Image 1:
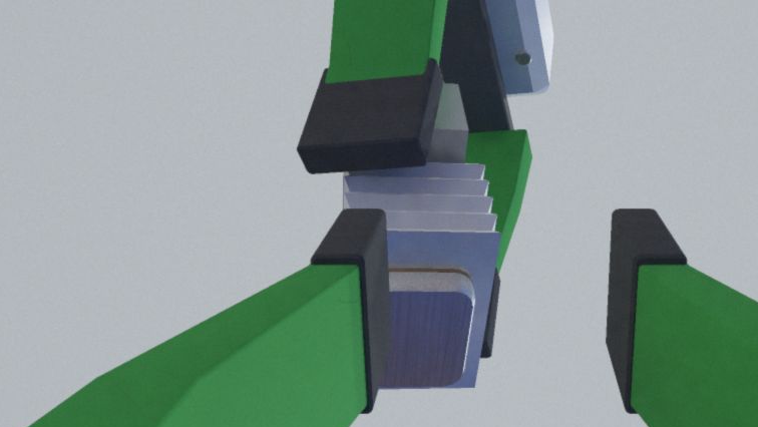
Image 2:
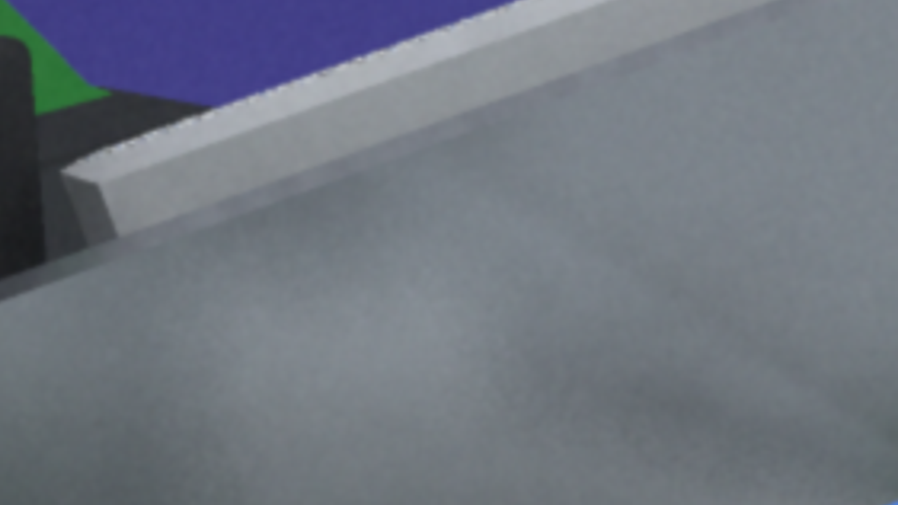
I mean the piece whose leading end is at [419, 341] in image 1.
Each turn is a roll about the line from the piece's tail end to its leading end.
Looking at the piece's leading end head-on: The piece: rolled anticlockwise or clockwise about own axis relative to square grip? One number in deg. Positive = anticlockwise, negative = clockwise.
-20
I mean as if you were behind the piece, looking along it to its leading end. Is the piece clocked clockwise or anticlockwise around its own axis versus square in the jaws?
Anticlockwise
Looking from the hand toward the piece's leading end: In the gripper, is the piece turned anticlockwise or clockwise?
Anticlockwise
